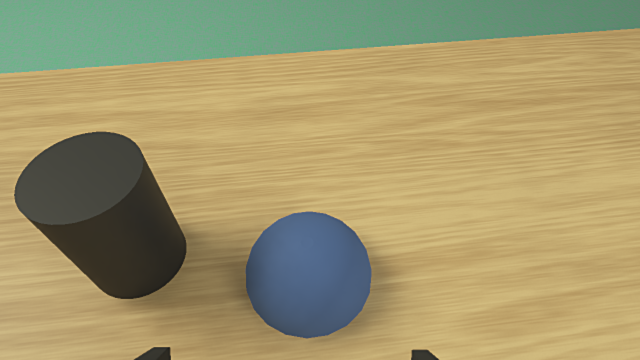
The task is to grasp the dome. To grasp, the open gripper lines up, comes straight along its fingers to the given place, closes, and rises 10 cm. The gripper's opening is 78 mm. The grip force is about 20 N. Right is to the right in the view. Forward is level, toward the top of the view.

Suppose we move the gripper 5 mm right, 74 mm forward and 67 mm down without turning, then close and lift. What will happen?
It's held firmly, and lifts cleanly.

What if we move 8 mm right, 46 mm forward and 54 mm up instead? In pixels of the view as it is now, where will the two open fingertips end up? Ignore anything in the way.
(179, 135) and (447, 137)

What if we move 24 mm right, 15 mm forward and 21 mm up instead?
(239, 281) and (493, 283)
